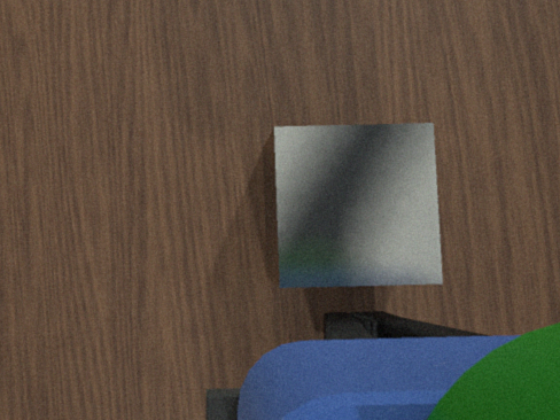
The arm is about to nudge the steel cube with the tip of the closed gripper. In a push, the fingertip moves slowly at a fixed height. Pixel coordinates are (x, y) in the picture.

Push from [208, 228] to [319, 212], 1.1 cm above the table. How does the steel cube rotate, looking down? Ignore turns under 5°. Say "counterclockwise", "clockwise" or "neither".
neither
